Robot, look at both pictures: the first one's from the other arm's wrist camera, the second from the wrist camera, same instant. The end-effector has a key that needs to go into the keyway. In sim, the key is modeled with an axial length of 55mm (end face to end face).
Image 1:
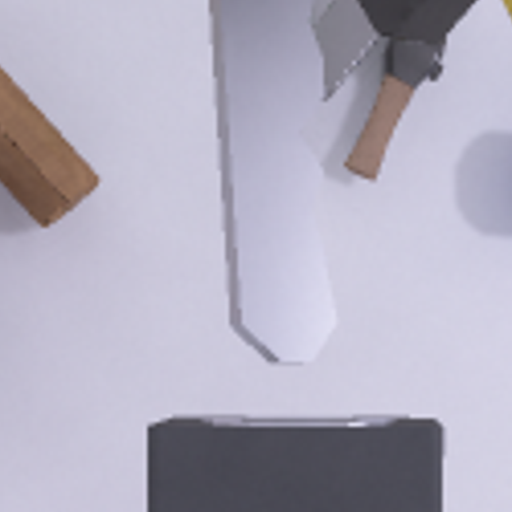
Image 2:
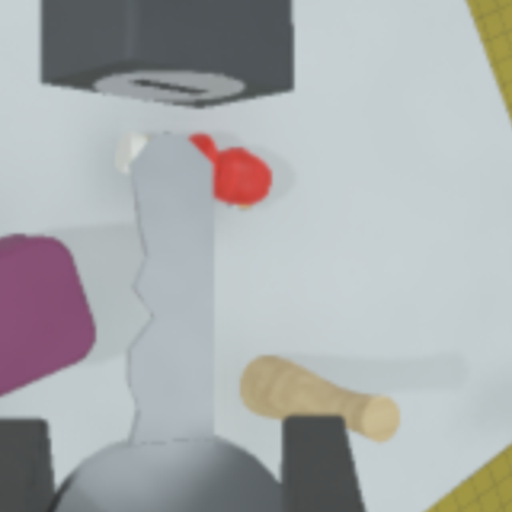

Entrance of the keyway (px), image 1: (300, 421)
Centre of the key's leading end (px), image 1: (291, 362)
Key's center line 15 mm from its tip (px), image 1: (278, 174)
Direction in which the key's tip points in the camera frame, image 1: [0.07, 1.00, -0.04]
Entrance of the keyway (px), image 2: (169, 86)
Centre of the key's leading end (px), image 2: (167, 135)
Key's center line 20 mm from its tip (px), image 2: (168, 335)
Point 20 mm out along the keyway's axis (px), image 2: (169, 289)
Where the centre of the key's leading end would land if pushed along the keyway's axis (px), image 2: (167, 89)
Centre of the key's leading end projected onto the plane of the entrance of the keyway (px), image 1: (291, 421)
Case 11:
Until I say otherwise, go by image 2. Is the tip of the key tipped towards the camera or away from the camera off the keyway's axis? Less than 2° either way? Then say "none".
Towards
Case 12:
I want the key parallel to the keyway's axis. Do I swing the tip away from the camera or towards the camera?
Away
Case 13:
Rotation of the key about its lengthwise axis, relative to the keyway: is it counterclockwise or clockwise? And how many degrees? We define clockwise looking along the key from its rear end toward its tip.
28° counterclockwise
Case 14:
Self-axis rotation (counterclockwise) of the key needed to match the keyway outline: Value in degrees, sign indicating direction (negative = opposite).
-28
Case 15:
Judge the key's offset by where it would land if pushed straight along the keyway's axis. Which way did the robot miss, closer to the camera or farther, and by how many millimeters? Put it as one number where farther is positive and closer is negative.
+1.4 mm
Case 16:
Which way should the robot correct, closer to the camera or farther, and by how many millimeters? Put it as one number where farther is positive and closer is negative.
-1.4 mm
